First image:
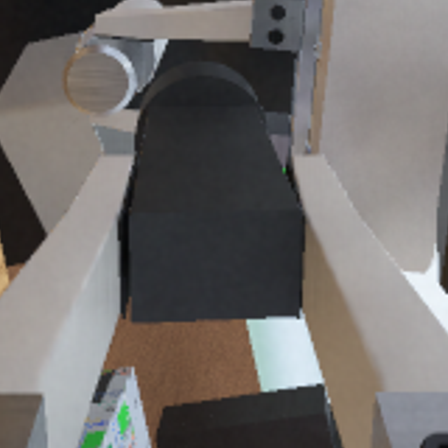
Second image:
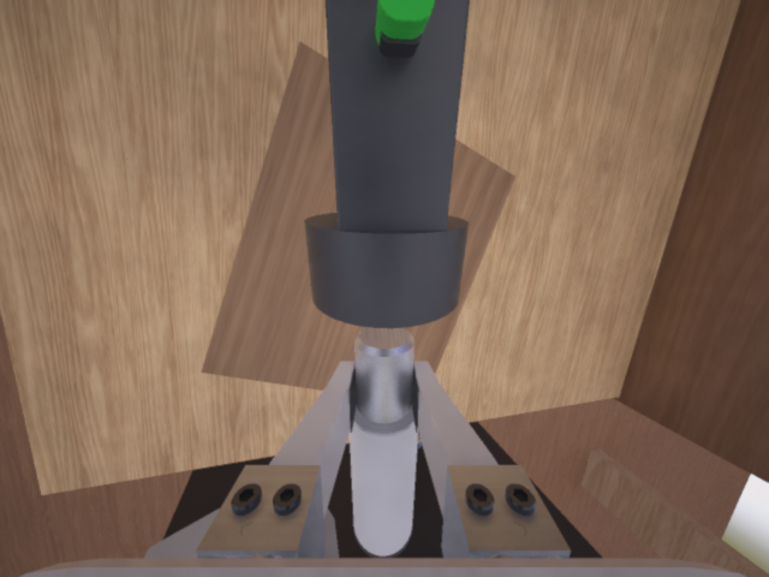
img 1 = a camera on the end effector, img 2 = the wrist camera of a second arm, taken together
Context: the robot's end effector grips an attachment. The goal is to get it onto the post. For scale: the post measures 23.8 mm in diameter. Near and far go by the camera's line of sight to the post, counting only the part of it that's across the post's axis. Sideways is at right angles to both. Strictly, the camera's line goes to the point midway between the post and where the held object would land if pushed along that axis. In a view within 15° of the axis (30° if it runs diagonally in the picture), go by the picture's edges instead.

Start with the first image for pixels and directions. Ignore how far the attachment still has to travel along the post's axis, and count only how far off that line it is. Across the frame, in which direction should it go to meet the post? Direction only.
left

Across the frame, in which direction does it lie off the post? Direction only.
right

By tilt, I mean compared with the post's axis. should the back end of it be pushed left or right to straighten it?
left

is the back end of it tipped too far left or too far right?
right
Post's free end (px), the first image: [97, 82]
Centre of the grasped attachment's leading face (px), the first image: [200, 120]
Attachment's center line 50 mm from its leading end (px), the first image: [209, 203]
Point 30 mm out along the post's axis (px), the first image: [76, 110]
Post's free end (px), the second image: [384, 335]
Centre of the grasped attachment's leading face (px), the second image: [385, 292]
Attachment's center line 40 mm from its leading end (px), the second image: [388, 82]
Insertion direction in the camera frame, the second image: [-0.01, 0.94, 0.33]
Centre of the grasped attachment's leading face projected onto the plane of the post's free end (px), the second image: [384, 396]
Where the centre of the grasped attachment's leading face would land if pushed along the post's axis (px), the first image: [202, 90]
